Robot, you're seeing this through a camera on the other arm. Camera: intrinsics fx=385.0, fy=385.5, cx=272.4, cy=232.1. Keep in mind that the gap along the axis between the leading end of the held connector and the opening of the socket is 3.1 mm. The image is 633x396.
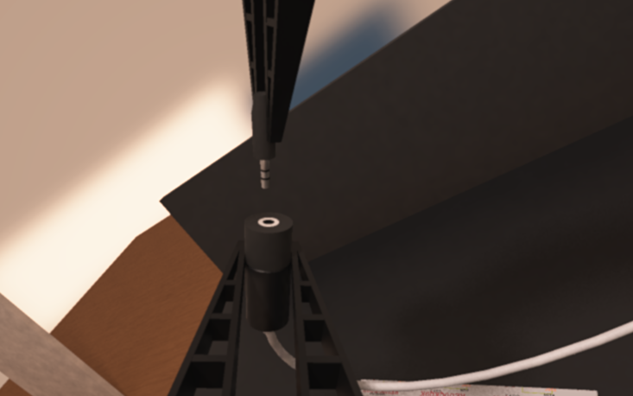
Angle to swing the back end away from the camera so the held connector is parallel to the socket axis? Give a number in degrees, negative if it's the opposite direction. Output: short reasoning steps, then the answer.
If it were straight, the held connector would be seen about 70° from end-on
It's seen about 63° from end-on
Its back end leans 70 - 63 = 7° towards the camera, so its tip points away from the camera
=> 7
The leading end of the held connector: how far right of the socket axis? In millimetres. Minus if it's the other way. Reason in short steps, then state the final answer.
Tip at (265,187), socket at (268,222)
Gap along the axis ≈ 3.1 mm
Pushed straight in, it lands at (265,194)
Its miss has a component of 3.0 px left
Scale that way ≈ 2.58 px/mm
Offset = 3.0 / 2.58 = 1.2 mm
=> -1.2
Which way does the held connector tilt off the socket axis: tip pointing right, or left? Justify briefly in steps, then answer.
Tip at (265,187)
30 mm back along its center line: (263,115)
If it were straight, that would be at (266,113)
The difference has a component of 3.3 px left
At about 2.66 px/mm, that's 3.3 / 2.66 = 1.2 mm
Its back end leans asin(1.2 / 30) = 2° that way, so its tip points right
=> Right
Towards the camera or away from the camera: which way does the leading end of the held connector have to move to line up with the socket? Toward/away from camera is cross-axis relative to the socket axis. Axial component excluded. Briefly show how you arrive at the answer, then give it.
Tip at (265,187), socket at (268,222)
Gap along the axis ≈ 3.1 mm
Pushed straight in, it lands at (265,194)
Its miss has a component of 27.1 px away from the camera
Scale that way ≈ 1.01 px/mm
Offset = 27.1 / 1.01 = 26.8 mm
=> Towards
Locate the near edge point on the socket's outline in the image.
(268,224)
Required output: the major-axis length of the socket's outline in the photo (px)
12
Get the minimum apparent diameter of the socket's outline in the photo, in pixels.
5
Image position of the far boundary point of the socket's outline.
(268,219)
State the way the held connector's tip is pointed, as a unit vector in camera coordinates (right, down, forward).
[0.03, 0.83, 0.55]
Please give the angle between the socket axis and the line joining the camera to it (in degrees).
65
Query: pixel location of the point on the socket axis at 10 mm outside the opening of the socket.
(268,195)
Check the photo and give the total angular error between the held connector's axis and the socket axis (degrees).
7
